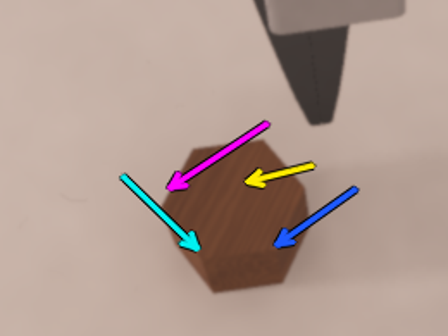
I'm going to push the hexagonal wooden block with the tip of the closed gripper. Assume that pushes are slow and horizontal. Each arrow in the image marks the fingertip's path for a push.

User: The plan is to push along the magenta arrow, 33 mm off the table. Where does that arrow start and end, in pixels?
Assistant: From (266, 124) to (170, 187)

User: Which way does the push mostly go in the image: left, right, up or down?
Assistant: left

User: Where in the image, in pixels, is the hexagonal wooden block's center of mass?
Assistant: (238, 216)

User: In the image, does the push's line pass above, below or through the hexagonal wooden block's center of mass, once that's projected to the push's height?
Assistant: Above it

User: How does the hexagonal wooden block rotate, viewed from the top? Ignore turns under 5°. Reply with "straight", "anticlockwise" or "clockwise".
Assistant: anticlockwise
